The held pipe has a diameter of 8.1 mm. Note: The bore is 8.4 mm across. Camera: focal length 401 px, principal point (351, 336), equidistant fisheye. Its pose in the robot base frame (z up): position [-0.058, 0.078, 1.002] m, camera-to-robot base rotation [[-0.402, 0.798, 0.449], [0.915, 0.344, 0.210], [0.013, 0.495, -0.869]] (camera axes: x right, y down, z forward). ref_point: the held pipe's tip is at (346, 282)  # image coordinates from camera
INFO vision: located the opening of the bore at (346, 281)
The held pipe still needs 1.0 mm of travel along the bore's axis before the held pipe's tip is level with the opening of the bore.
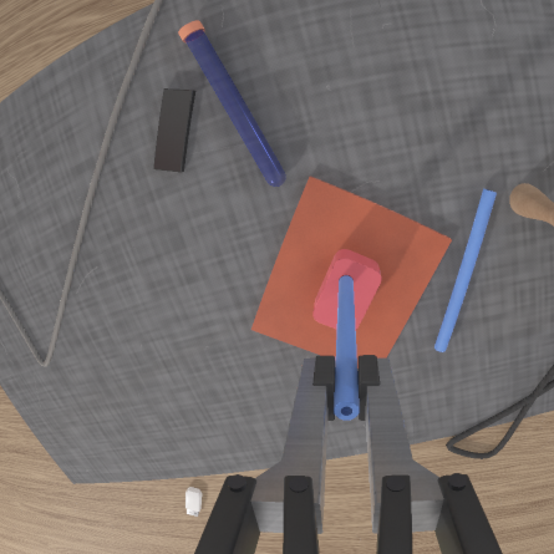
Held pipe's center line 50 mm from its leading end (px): (346, 325)
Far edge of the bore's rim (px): (346, 288)
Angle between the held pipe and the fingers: 0 degrees
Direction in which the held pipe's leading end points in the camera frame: [-0.01, -0.50, 0.87]
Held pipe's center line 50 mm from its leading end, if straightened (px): (346, 325)
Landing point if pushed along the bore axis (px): (346, 281)

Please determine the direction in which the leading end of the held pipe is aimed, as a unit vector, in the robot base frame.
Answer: [0.00, 0.00, -1.00]

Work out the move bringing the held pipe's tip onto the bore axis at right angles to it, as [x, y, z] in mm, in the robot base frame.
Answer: [0.0, 0.0, 0.0]

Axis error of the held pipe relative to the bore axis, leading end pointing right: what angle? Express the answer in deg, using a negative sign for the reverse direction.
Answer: 0

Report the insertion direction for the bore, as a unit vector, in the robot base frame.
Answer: [0.00, 0.00, -1.00]
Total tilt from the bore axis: 0 degrees
